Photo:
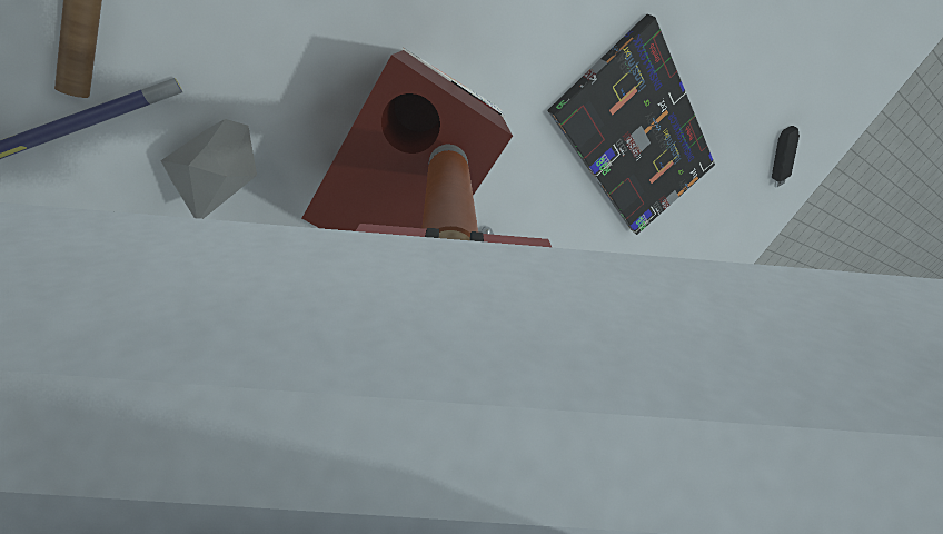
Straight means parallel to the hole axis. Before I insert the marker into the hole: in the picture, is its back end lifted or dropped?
Dropped
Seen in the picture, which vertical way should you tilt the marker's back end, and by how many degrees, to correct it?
Up, 2°
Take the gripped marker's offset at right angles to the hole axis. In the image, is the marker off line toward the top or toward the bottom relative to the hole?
Toward the bottom
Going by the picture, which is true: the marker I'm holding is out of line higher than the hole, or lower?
lower
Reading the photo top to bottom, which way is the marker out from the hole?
Toward the bottom
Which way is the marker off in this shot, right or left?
It's off to the right.
